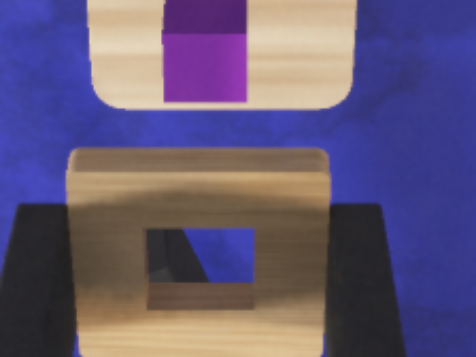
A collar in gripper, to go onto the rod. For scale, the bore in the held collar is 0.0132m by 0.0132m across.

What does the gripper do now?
It's lined up and straight, so guide it straight on.

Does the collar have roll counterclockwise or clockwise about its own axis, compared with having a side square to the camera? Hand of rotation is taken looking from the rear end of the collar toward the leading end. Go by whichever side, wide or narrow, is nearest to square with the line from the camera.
Counterclockwise

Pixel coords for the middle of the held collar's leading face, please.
[200, 243]

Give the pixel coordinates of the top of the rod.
[205, 69]

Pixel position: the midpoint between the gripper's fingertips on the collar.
[200, 265]

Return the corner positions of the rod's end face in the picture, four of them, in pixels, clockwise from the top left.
[161, 34], [248, 34], [247, 103], [163, 103]

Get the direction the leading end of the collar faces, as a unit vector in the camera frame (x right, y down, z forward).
[0.00, -0.51, 0.86]

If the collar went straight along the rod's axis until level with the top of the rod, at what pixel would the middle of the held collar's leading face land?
[205, 71]
